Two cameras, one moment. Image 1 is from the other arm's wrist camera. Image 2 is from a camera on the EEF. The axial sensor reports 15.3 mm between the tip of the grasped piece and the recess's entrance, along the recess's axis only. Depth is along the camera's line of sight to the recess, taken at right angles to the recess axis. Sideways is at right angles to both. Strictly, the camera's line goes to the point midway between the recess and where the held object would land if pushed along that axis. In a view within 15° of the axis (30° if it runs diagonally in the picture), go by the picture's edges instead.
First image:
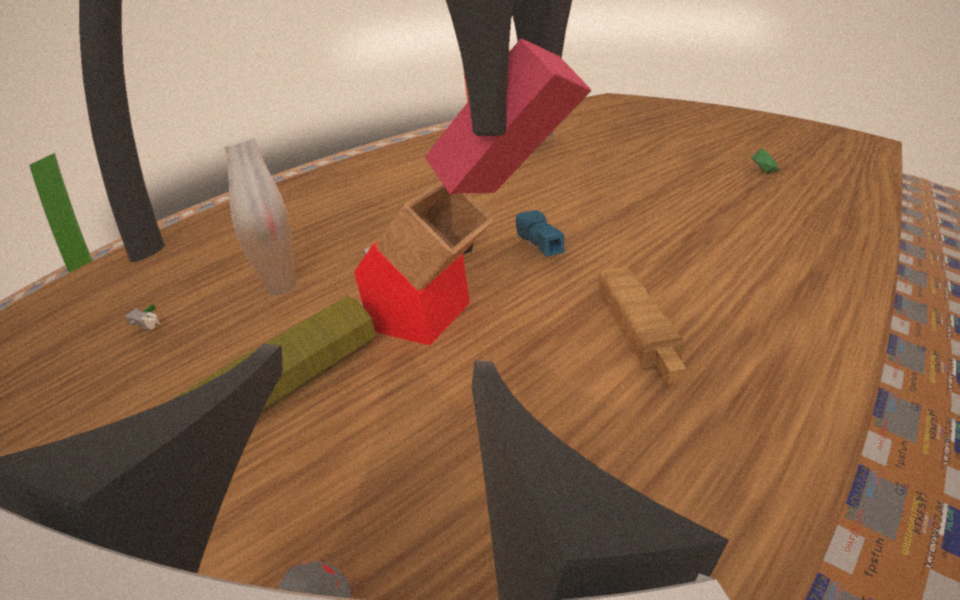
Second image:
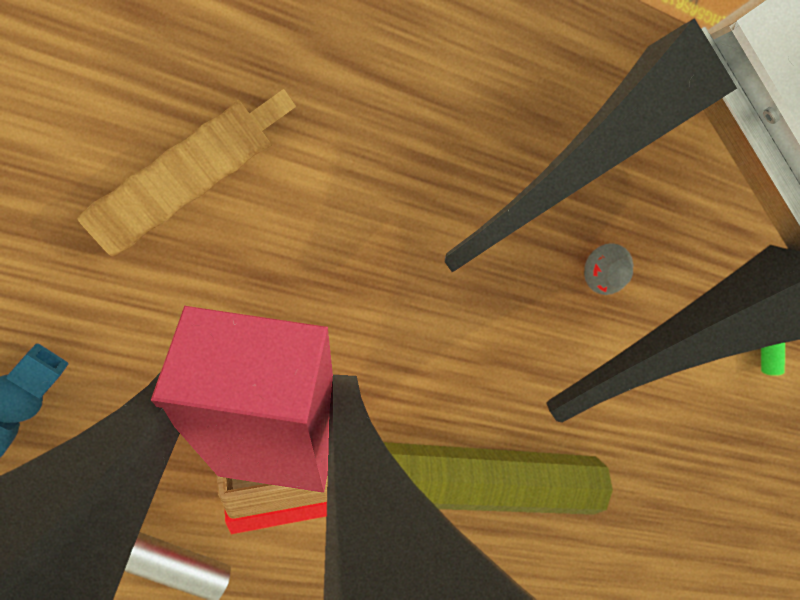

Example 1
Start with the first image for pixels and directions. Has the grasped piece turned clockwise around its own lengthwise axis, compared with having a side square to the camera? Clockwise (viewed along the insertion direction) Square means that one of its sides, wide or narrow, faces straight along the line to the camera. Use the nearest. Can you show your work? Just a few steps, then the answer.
Across its leading end, its midline runs from (448, 159) to (472, 193)
Square to the camera, that would run from (442, 161) to (478, 190)
So it's rolled about 30° clockwise
=> yes

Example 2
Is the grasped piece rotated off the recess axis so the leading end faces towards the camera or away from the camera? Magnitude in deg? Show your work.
Leading end at (460, 176)
50 mm back along its center line: (541, 82)
If it were straight, that would be at (537, 84)
The difference has a component of 4.1 px away from the camera
At about 0.88 px/mm, that's 4.1 / 0.88 = 4.7 mm
Its rear end leans asin(4.7 / 50) = 5° that way, so its leading end points towards the camera
=> towards, 5 degrees

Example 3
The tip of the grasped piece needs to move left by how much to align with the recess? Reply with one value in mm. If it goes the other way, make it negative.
-6.8

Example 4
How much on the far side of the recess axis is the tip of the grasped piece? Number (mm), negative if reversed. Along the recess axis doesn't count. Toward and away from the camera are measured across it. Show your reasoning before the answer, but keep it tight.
The first image: leading end at (460, 176), recess at (452, 212)
The second image: leading end at (279, 448), recess at (279, 440)
Let g be the gap along the axis, d the offset away from the first image's camera, and s the offset to the right in the first image
s ≈ -6.8 mm
In the first image it looks 13.1 mm out along the axis: 0.8 g + 0.6 d + 0.01 s = 13.1
In the second image it looks -0.1 mm across the axis (right is positive): -0.98 d - 0.22 s = -0.1
Solving: g = 15.2 mm, d = 1.6 mm
=> +1.6

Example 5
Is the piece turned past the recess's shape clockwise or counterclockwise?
clockwise

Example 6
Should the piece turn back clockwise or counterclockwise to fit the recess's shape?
counterclockwise

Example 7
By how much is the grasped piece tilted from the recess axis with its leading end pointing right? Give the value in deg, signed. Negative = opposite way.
-1

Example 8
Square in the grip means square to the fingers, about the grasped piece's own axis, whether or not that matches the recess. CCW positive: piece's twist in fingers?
-8°
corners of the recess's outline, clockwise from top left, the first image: (411, 206), (451, 181), (488, 218), (452, 248)
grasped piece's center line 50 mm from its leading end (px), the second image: (250, 379)
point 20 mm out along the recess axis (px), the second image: (278, 417)
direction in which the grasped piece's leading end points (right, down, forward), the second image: [-0.06, 0.48, 0.87]
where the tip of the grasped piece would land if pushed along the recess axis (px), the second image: (280, 464)
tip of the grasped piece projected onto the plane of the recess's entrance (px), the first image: (440, 200)
